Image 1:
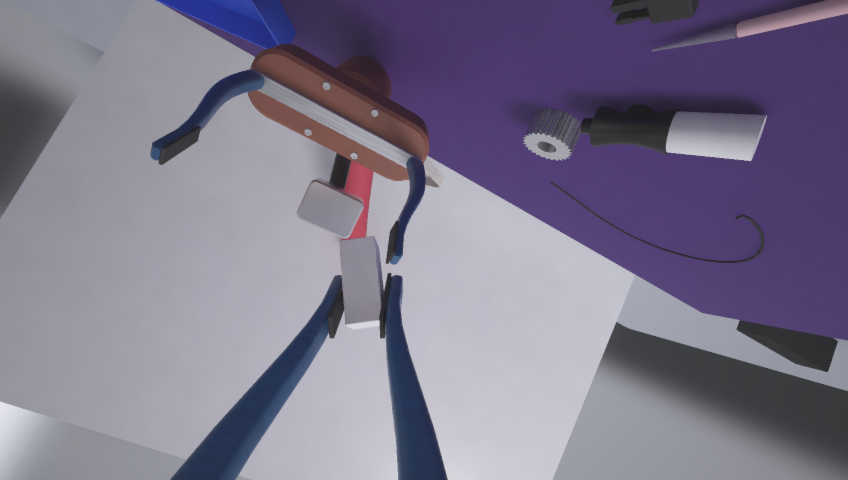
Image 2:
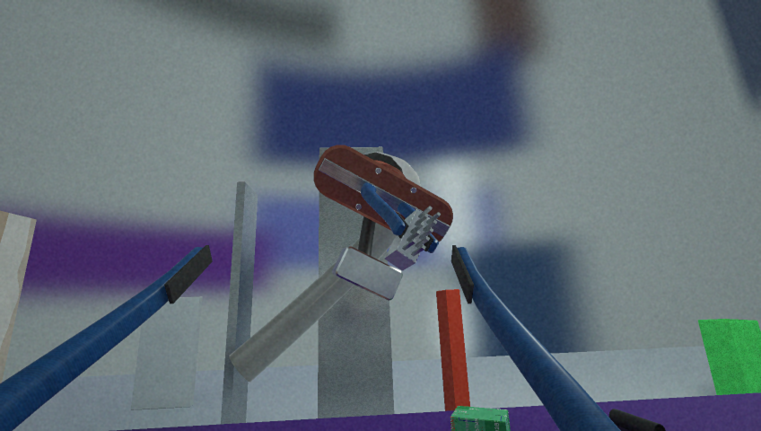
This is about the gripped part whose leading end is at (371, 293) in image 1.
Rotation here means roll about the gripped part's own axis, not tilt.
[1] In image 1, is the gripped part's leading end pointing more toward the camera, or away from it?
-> away
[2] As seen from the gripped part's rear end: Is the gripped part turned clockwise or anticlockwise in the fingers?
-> anticlockwise
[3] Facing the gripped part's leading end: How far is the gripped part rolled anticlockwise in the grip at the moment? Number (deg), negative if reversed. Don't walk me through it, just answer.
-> -8
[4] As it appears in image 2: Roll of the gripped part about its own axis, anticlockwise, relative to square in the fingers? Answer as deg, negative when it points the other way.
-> -8
